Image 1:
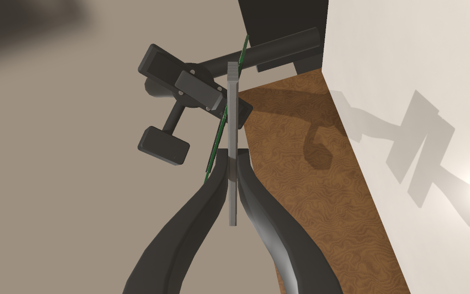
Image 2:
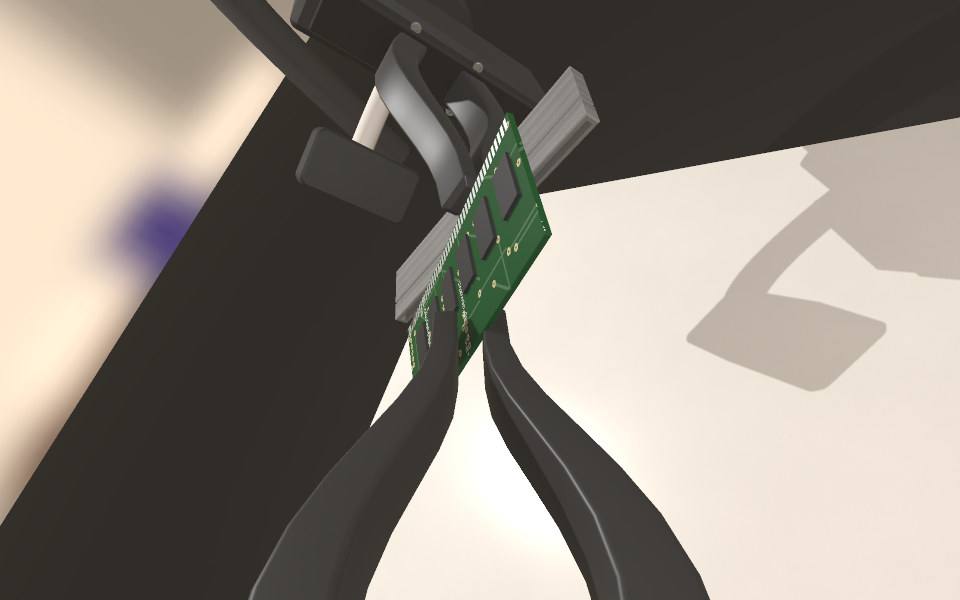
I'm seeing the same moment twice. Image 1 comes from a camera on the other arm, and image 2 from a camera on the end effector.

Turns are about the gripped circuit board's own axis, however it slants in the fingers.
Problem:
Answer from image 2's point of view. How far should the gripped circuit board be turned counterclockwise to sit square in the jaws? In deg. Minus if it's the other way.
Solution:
+21

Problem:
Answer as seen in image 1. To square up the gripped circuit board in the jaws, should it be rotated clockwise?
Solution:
yes

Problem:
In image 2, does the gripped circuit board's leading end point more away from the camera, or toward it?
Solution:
away

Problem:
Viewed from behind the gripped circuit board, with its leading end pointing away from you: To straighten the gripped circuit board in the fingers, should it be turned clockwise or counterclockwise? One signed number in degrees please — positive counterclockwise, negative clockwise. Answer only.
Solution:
+21

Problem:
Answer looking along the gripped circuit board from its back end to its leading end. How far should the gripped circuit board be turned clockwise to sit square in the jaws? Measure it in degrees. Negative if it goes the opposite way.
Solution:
-21
